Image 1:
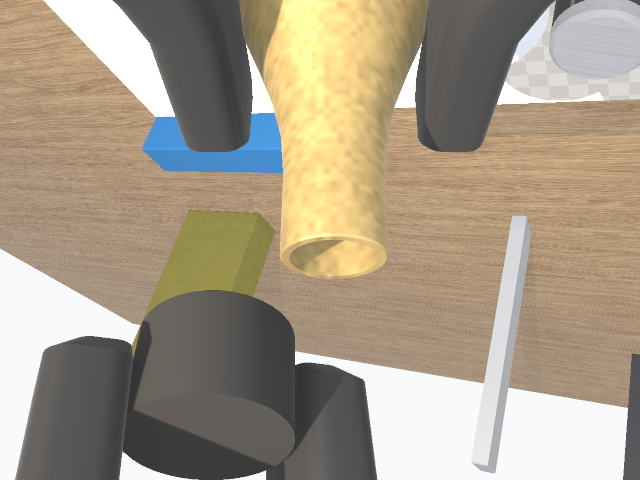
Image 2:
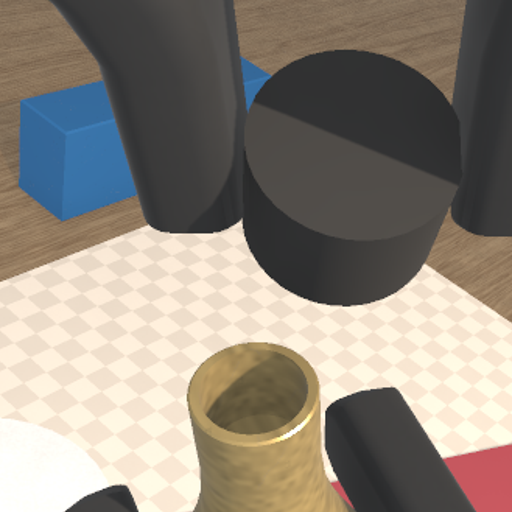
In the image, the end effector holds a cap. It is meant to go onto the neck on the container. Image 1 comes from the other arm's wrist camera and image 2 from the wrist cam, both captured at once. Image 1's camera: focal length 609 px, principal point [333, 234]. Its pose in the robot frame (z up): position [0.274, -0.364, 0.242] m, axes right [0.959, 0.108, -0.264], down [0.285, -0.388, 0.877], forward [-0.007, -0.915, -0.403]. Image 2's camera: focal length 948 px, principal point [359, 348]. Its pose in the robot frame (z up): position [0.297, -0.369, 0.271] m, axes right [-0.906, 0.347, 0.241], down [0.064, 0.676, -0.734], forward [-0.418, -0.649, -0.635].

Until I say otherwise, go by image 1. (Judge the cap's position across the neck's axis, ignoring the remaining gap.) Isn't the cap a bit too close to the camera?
No
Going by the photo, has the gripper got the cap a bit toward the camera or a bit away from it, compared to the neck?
A bit away from the camera, 11 mm.
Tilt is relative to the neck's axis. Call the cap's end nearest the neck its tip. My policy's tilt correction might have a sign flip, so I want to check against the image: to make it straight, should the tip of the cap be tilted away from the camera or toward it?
The tip should be tilted toward the camera.
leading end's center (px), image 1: [218, 338]
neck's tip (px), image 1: [334, 259]
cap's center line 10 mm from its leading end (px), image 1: [209, 425]
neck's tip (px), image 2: [253, 390]
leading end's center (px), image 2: [338, 219]
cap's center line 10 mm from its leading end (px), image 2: [353, 153]
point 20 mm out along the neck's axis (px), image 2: [231, 186]
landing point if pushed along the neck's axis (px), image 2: [338, 260]
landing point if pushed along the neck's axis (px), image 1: [222, 296]
